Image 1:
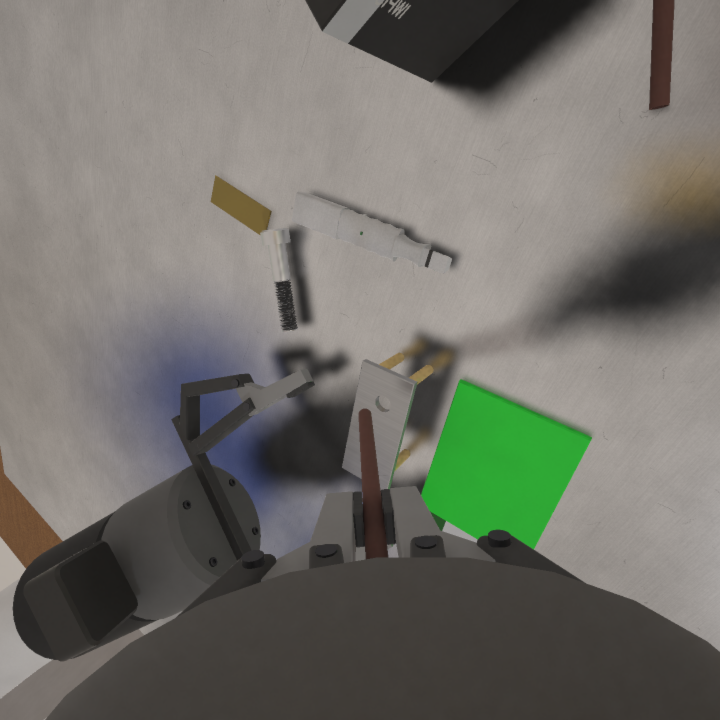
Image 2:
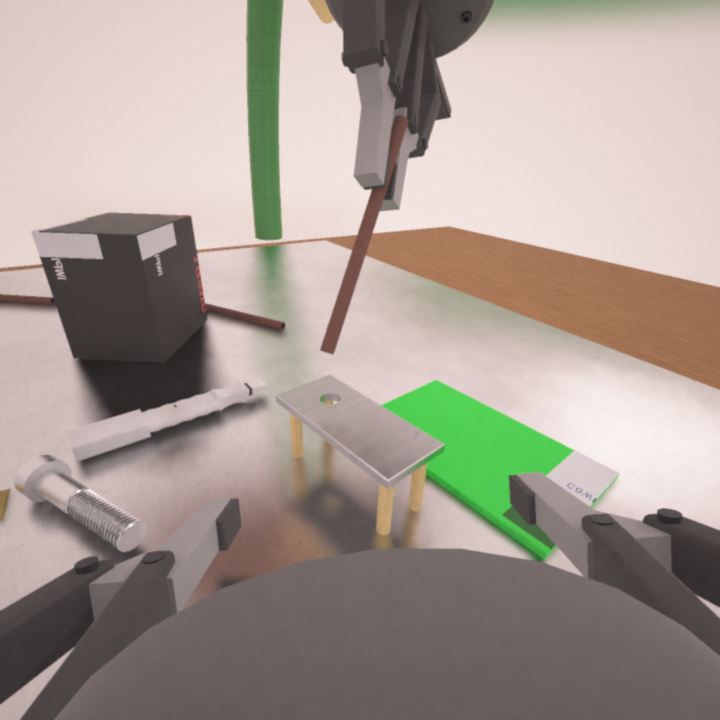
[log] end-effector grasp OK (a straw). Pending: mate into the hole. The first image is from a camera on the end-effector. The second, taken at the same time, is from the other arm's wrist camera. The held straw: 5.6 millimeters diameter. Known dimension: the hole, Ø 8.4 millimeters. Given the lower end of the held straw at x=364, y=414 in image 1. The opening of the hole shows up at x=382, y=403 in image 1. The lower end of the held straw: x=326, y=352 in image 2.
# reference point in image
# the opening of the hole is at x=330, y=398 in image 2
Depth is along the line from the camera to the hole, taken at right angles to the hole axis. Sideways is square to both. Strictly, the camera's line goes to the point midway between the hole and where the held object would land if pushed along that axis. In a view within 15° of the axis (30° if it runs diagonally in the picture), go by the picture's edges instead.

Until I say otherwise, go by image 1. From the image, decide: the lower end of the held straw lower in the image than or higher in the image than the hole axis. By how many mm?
higher, 0.9 mm
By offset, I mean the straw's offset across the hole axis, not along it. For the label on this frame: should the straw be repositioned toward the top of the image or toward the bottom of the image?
Bottom
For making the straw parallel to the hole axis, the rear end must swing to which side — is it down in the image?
no
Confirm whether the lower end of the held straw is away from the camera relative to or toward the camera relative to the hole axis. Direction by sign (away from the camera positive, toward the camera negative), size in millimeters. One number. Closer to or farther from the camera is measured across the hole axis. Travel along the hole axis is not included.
-3.5
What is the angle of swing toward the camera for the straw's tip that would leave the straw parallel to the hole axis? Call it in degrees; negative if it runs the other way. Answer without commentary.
28
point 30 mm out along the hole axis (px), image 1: x=346, y=430
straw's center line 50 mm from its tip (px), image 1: x=370, y=476
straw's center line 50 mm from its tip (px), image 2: x=365, y=230
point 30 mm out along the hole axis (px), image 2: x=329, y=329
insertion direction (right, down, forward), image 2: [-0.03, 0.88, 0.47]
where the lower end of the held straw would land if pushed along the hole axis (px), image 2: x=327, y=394
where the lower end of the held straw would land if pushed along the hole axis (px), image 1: x=386, y=398
